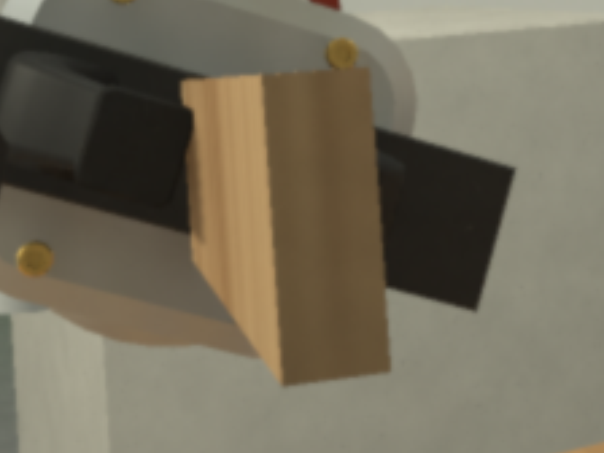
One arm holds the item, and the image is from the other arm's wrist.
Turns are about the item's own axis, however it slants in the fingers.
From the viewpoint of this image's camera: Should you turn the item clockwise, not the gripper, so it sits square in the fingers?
yes
